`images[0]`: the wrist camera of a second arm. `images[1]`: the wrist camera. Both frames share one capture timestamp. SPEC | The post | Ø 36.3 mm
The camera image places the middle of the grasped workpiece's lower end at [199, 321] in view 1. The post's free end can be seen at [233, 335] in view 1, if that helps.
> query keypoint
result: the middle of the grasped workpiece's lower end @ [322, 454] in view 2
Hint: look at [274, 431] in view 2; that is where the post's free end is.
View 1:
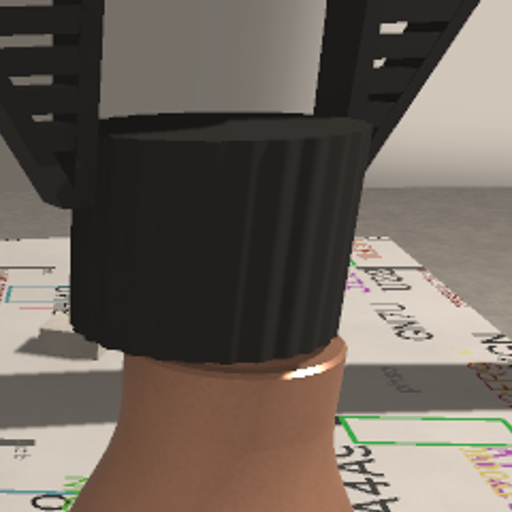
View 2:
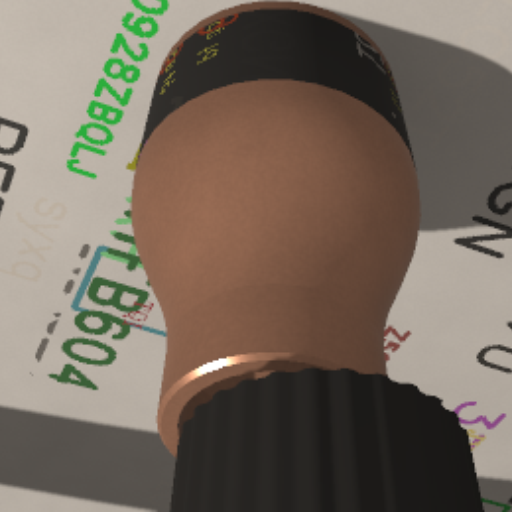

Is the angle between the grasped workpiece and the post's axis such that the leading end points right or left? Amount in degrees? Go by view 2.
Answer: 1° right
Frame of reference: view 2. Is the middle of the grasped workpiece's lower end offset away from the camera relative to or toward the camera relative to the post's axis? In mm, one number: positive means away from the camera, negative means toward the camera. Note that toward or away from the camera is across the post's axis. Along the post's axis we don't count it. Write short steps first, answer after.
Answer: View 2: leading end at [322, 454], post at [274, 431]
View 1: leading end at [199, 321], post at [233, 335]
Let g be the gap along the axis, d the offset away from view 2's camera, and s the offset to the right in view 2
s ≈ 7.0 mm
In view 2 it looks 2.8 mm out along the axis: 0.86 g + 0.51 d - 0.02 s = 2.8
In view 1 it looks -5.6 mm across the axis (right is positive): -0.58 d - 0.81 s = -5.6
Solving: g = 3.5 mm, d = -0.1 mm
Answer: -0.1
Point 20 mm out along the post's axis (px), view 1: [248, 213]
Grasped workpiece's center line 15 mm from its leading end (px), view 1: [208, 226]
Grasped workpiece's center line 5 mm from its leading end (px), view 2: [324, 489]
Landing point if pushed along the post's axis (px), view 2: [321, 430]
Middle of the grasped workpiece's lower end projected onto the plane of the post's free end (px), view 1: [197, 342]
